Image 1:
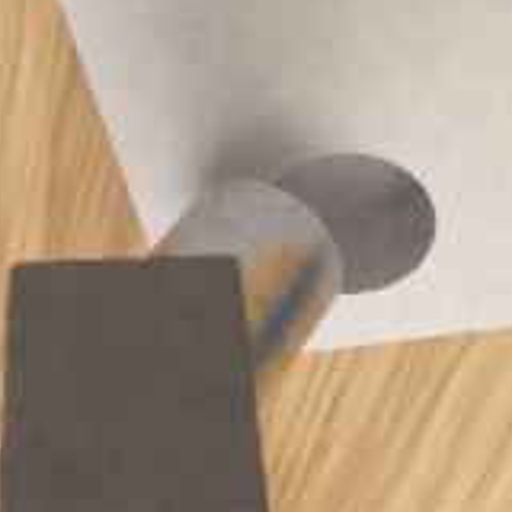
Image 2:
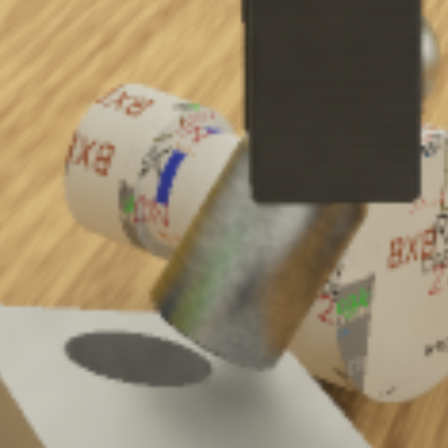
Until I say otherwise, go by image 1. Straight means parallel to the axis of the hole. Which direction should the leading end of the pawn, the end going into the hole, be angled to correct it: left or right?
left
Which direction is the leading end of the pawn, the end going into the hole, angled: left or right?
right
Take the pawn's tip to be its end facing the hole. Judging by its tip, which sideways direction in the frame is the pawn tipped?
Right
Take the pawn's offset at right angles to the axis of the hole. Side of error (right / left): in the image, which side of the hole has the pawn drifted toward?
Left
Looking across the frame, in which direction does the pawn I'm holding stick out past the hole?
To the left.
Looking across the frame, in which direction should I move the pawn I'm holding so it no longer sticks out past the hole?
To the right.
